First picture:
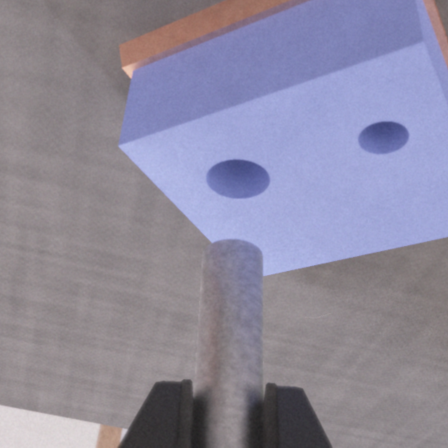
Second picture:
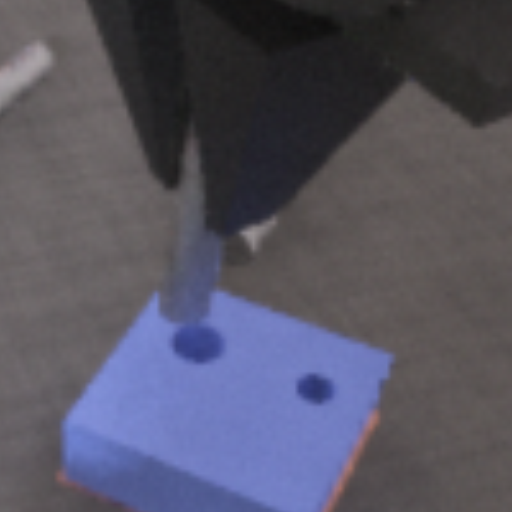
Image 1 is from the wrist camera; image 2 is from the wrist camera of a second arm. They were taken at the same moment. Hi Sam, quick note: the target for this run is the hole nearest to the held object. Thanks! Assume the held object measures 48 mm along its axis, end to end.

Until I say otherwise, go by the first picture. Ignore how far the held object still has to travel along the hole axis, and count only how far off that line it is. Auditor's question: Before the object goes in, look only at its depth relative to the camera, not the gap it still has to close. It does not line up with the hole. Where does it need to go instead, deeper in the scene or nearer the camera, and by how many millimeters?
Nearer the camera, 5 mm
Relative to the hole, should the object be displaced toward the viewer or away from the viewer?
Toward the viewer
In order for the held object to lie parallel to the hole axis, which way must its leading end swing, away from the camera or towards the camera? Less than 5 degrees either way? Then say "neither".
neither
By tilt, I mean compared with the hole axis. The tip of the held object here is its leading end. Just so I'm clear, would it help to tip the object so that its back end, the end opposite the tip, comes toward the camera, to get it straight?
No
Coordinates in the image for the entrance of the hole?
(237,179)
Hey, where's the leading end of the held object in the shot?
(232,256)
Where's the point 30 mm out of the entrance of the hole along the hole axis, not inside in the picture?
(229,352)
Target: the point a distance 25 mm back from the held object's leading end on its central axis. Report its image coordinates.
(228,409)
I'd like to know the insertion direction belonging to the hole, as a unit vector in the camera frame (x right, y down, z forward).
[0.07, -0.80, 0.59]
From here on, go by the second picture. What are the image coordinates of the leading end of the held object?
(183,307)
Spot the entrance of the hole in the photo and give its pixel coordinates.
(198,343)
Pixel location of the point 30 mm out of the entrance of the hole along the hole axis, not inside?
(219,218)
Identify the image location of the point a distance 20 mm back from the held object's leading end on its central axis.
(201,219)
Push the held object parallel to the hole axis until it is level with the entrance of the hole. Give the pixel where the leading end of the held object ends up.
(177,352)
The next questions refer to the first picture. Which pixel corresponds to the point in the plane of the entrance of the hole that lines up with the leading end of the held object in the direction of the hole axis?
(235,197)
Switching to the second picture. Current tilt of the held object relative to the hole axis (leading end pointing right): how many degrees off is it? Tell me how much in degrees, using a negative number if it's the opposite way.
-2
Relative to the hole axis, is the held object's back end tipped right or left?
Right
